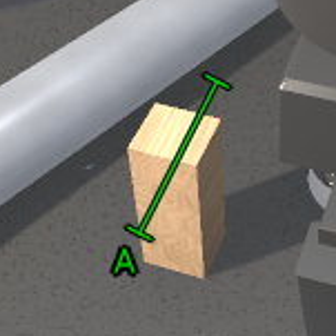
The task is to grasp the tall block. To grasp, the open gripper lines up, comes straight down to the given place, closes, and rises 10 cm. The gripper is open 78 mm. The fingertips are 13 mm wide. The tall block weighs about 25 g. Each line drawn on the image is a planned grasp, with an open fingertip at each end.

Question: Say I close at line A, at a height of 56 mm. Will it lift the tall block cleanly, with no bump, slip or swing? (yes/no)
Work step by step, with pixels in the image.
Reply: Open fingertips: [139, 233] and [217, 81]
Way in: clear.
The fingers overlap it by 11 mm from their tips.
Width at the pads: 23 mm
Once gripped, the pads press on it head-on.
Weight: about 25 g
Center of mass: [180, 194], 1 mm horizontally from the middle of where it's gripped
The pads can hold that.
Answer: yes
